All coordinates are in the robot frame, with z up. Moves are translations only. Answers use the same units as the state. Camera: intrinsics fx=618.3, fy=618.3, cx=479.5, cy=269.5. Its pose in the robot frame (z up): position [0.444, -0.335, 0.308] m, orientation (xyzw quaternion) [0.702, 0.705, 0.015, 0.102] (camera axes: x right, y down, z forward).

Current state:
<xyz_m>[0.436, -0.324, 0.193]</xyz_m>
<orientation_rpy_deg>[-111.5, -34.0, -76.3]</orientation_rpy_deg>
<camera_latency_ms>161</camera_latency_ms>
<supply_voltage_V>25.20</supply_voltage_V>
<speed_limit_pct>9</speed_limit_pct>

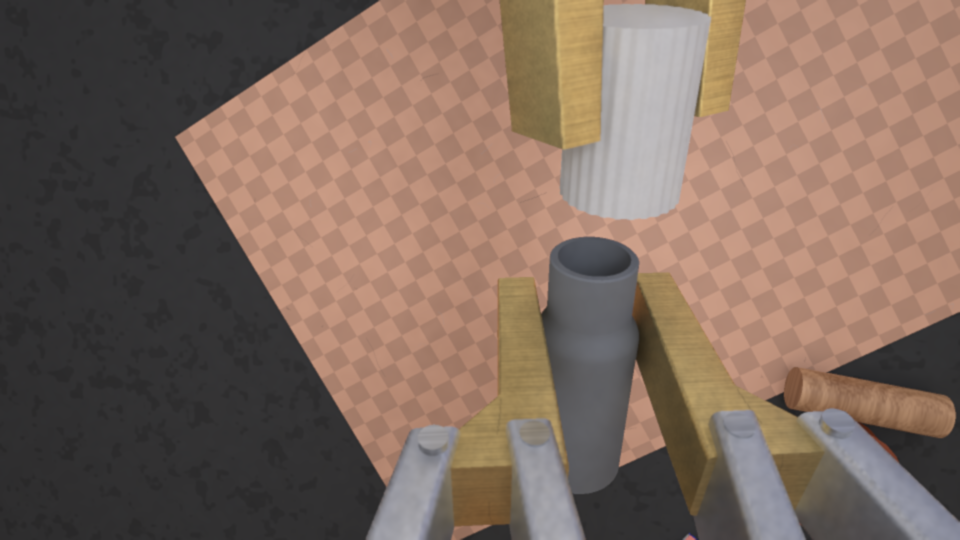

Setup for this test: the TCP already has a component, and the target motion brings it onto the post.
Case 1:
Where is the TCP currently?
[0.436, -0.324, 0.193]

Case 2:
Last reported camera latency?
161 ms
